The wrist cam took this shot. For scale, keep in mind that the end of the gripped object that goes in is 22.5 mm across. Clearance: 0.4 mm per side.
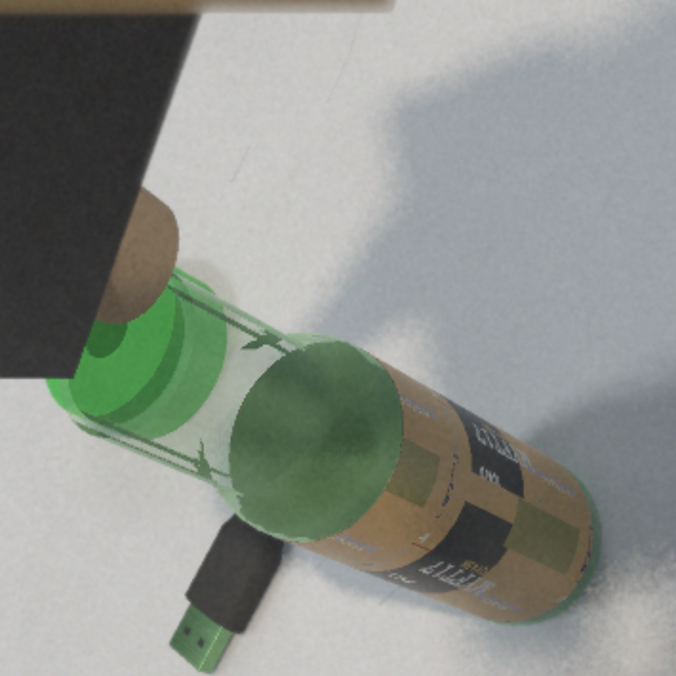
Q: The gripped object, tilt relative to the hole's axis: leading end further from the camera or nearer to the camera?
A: Nearer
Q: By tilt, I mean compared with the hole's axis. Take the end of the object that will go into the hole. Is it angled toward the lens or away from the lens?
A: Toward the lens
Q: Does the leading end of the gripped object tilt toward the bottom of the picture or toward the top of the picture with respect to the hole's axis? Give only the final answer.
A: Up
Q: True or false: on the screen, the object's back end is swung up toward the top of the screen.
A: False
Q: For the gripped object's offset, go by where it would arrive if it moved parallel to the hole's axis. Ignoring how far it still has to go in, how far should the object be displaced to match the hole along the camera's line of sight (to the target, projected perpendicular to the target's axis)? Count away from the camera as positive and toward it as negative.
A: +12.7 mm
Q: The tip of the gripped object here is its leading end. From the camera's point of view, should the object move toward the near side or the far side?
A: Toward the far side.
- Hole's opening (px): (124, 349)
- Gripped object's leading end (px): (132, 260)
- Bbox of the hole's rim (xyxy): [67, 276, 184, 424]
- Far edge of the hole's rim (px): (80, 324)
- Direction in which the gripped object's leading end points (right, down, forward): [0.77, 0.33, 0.55]
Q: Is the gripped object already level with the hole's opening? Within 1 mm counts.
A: No
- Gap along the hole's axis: 17.5 mm
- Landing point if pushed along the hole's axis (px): (214, 306)
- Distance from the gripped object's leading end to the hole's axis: 17.1 mm
